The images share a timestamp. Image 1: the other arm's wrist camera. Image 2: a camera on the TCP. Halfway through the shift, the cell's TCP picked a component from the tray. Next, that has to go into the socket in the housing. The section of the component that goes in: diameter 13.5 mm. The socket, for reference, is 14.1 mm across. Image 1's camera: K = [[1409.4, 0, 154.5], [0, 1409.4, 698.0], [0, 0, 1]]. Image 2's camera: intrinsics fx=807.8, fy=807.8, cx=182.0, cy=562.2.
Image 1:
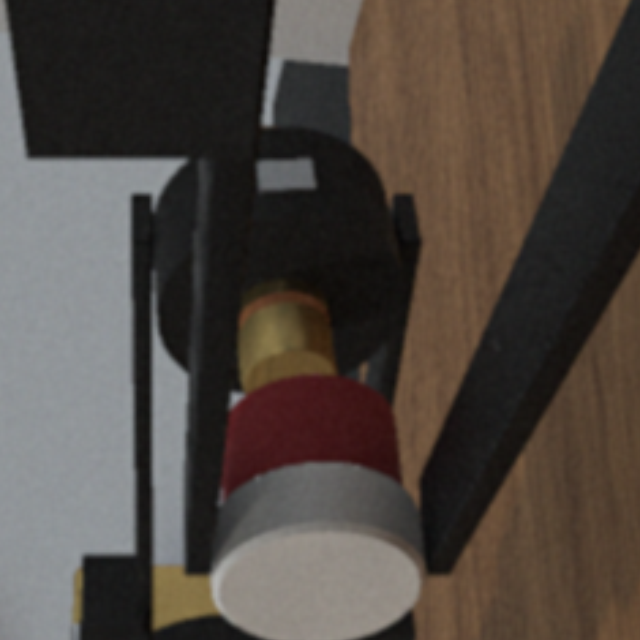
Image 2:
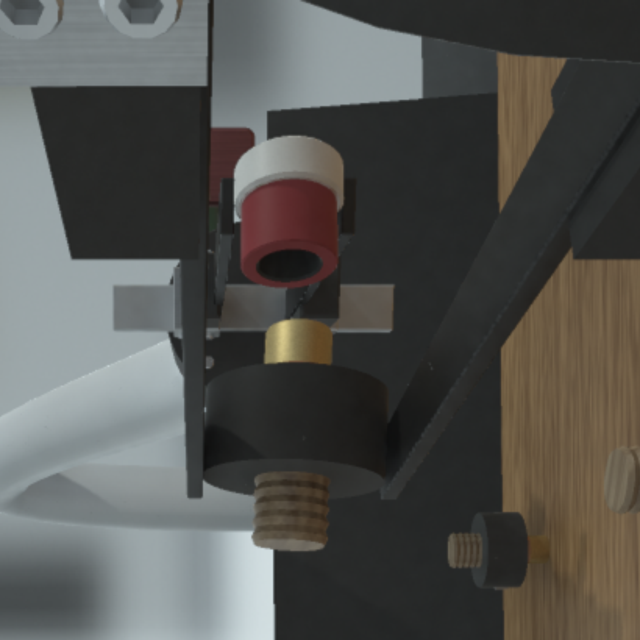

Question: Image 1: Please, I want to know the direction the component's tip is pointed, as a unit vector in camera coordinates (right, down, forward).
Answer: [0.05, 0.88, -0.48]

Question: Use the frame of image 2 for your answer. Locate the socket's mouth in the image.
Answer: (289,266)

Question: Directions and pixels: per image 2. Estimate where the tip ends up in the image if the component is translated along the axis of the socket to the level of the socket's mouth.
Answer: (298,229)

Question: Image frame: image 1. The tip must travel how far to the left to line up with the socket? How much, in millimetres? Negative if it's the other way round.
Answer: -2.0

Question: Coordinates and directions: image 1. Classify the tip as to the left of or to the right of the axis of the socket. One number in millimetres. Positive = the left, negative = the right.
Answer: 2.0

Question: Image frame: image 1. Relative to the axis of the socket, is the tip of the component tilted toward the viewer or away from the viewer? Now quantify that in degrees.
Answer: Away, 2°

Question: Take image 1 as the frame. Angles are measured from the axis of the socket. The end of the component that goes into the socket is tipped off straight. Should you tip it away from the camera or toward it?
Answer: toward

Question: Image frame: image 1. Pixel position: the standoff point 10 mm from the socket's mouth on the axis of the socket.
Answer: (303,372)

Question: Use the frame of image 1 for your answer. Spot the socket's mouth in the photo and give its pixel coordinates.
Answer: (307,432)

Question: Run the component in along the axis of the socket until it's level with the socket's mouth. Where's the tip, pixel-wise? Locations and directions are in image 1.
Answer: (297,509)

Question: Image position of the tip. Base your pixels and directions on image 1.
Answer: (289,381)

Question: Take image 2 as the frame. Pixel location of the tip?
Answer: (299,332)

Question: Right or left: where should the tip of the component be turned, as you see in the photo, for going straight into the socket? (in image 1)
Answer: left

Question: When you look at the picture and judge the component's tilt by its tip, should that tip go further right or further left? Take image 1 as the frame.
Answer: The tip should go further left.

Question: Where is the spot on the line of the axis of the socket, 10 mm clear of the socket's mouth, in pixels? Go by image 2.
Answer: (289,307)

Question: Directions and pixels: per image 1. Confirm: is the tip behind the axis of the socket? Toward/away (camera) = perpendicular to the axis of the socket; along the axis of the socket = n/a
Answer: Yes

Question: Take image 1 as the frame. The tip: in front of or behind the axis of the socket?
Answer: Behind

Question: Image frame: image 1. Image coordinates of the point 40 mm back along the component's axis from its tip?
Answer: (263,185)

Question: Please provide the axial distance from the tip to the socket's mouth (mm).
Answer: 22.7 mm

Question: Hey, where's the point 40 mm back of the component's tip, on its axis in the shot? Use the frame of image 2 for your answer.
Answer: (289,524)

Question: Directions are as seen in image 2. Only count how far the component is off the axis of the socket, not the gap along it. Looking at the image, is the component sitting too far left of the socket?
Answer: No

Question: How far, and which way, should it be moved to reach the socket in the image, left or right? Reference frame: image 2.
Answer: 2.0 mm left

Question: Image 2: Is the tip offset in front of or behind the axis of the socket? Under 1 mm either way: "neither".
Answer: In front

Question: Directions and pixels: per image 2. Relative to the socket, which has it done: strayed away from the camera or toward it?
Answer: toward

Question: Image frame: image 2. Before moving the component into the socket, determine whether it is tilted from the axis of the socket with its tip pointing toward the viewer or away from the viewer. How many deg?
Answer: Toward, 1°
